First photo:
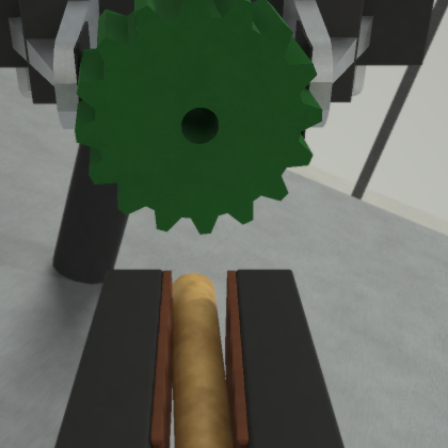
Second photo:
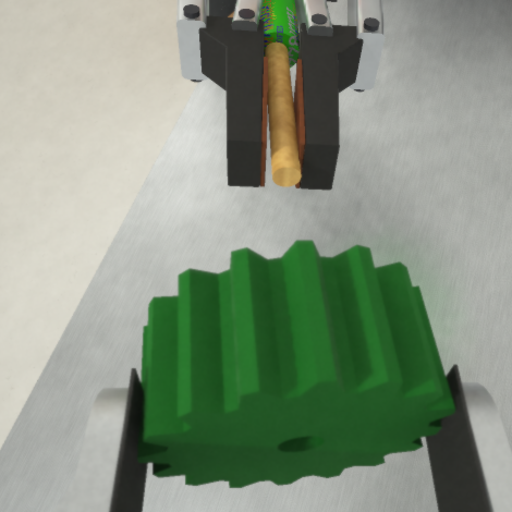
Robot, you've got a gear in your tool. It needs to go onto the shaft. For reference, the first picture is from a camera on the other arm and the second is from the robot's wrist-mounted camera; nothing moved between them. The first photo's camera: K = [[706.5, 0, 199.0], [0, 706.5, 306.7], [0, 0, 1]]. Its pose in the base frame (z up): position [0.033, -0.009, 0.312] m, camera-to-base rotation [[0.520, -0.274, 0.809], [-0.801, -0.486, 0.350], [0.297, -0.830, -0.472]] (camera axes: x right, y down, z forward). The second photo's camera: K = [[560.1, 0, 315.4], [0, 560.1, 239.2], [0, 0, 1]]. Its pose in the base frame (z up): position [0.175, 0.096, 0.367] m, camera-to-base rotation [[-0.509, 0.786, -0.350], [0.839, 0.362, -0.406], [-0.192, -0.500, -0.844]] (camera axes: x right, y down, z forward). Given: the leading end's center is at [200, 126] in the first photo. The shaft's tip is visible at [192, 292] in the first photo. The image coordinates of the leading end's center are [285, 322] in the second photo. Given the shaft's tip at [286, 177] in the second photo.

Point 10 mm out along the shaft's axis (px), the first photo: [189, 257]
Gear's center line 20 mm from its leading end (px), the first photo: [190, 92]
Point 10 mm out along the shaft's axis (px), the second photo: [289, 209]
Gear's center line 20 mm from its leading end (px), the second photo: [299, 435]
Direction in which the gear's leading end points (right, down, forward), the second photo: [-0.14, -0.80, 0.59]
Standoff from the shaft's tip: 43.8 mm
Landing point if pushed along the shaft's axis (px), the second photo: [274, 149]
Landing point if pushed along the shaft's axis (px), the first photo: [215, 239]
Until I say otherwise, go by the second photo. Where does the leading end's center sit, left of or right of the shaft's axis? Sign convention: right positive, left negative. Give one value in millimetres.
-2.4
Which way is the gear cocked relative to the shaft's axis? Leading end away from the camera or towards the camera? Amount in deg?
0°
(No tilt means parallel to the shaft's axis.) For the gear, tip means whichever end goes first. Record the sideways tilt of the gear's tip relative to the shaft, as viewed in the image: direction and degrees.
Left, 3°
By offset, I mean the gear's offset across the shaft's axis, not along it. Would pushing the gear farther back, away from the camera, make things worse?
No
